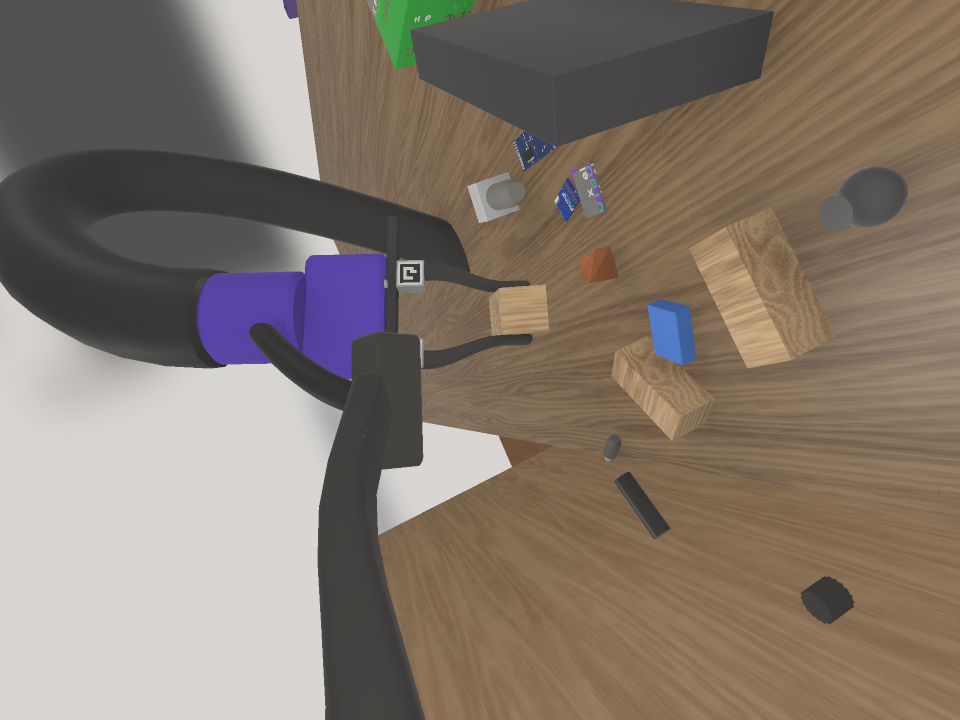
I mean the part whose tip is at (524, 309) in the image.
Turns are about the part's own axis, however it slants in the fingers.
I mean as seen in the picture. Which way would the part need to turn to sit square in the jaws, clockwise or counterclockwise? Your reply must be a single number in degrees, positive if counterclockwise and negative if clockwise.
-5
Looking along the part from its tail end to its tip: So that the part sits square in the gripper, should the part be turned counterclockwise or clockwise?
counterclockwise
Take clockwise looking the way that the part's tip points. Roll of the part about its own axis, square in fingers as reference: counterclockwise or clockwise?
clockwise
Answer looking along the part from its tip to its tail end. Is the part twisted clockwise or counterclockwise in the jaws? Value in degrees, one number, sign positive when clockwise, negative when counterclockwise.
-5
